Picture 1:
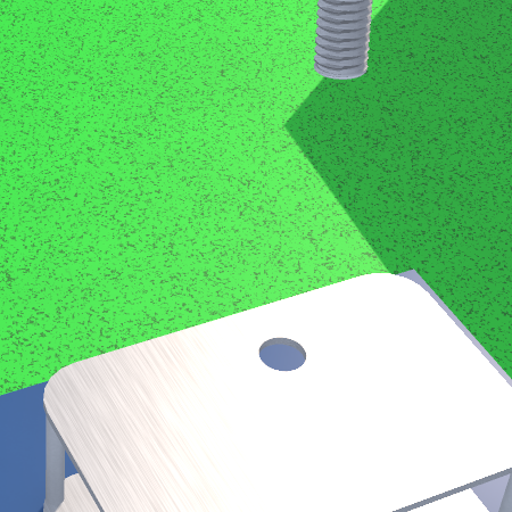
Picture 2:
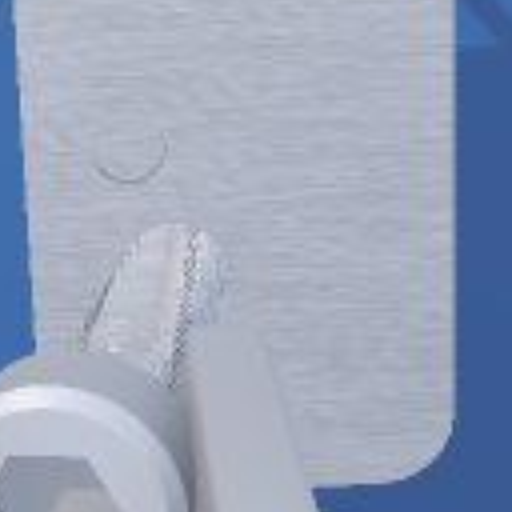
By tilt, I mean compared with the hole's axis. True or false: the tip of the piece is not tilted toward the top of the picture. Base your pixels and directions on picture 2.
True

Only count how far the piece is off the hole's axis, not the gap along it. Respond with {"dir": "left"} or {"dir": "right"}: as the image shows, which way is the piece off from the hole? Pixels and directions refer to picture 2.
{"dir": "right"}

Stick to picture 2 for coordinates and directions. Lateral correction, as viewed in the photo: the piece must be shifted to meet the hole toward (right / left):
Left

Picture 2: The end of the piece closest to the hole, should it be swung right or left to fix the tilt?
It should be swung left.

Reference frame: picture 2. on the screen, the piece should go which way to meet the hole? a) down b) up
a
